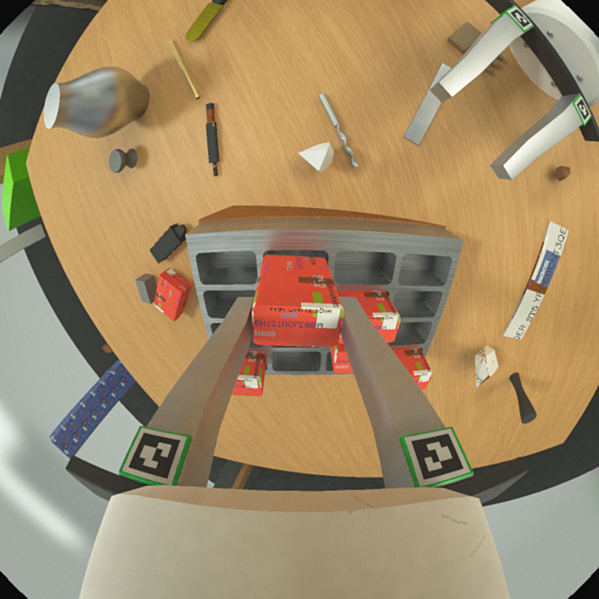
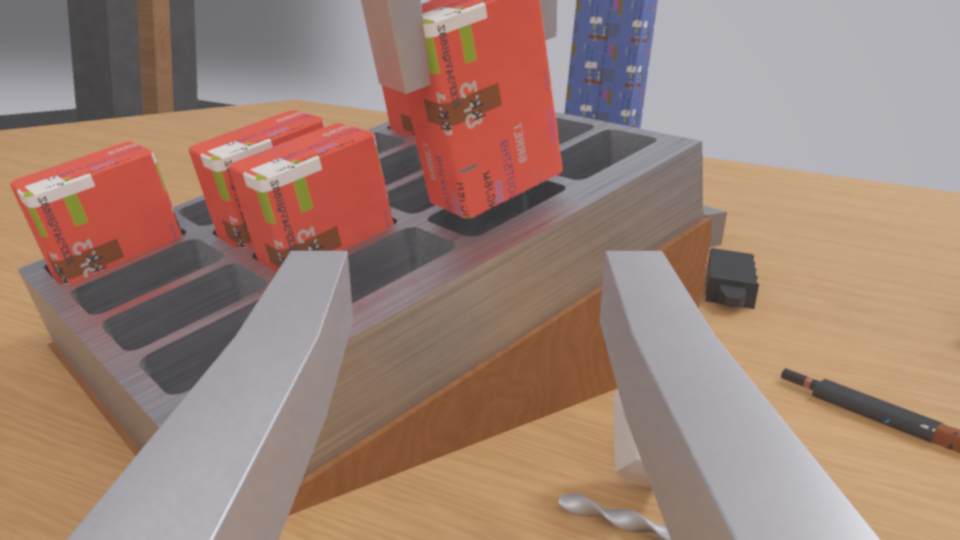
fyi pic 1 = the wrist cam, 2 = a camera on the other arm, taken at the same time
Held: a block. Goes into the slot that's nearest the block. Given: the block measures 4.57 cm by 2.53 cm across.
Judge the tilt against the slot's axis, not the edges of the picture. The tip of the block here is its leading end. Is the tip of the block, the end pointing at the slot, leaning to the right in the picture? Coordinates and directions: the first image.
No
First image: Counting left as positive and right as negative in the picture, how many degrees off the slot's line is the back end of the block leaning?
-2°
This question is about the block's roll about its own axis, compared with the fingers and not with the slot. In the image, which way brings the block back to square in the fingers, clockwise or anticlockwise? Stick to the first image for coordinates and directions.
anticlockwise
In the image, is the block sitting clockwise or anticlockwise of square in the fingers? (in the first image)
clockwise
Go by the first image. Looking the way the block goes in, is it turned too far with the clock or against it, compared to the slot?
With it
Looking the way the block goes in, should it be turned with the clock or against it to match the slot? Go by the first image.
Against it
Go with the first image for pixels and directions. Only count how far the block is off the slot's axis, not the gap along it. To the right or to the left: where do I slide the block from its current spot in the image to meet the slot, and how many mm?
To the right, 1.3 mm
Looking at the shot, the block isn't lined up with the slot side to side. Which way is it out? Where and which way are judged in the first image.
Left
